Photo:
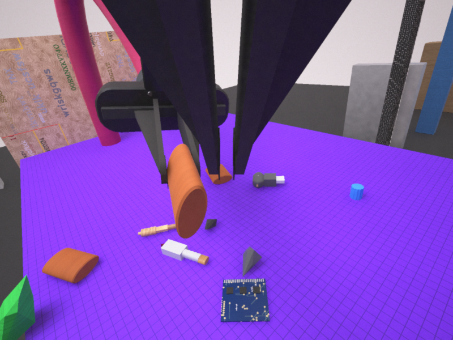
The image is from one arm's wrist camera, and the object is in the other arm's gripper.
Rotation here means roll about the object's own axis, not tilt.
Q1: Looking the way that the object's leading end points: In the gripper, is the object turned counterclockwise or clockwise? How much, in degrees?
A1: Counterclockwise, 12 degrees
